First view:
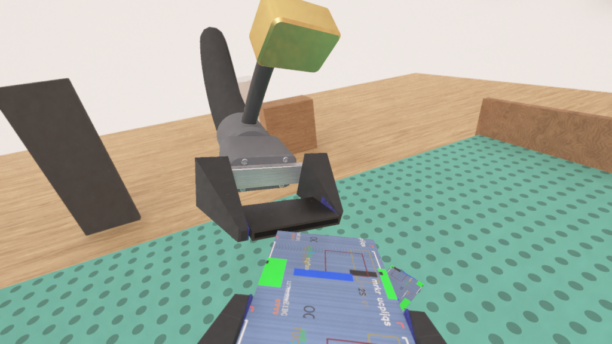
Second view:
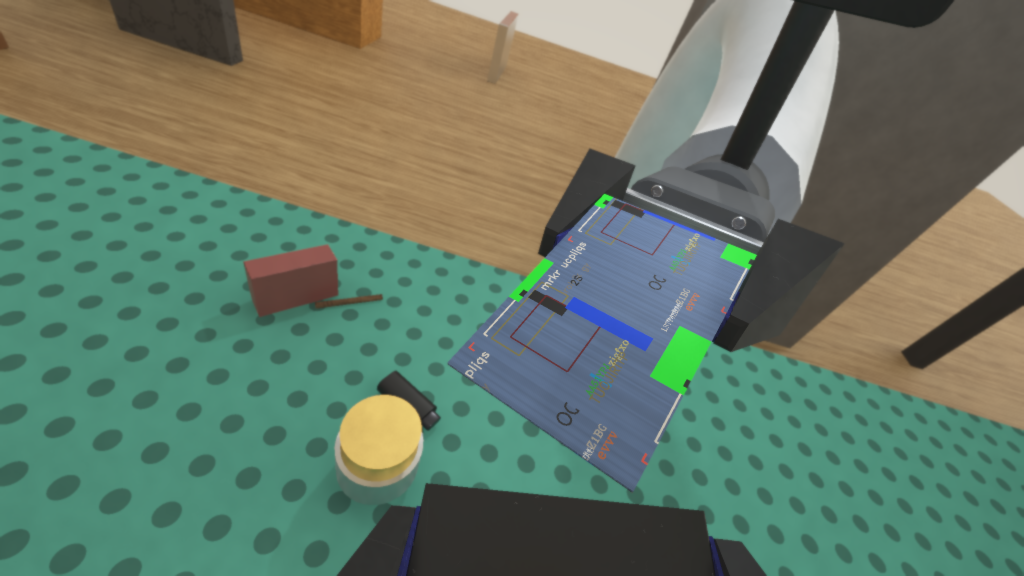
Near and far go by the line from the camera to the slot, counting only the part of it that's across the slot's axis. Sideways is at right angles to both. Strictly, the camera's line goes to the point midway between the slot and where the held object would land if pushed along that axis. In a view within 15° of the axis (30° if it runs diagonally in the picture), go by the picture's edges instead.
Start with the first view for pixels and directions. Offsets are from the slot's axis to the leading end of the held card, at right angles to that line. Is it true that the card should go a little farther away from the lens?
No
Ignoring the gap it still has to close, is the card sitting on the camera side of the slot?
No
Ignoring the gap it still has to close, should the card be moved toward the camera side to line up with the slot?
Yes
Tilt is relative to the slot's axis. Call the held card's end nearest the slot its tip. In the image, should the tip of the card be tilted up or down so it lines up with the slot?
down
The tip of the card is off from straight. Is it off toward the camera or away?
away
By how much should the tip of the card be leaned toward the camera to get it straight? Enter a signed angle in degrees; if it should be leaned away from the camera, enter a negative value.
23.6°
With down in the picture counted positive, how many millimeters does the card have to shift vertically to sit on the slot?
6.7 mm
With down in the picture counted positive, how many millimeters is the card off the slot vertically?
-6.7 mm
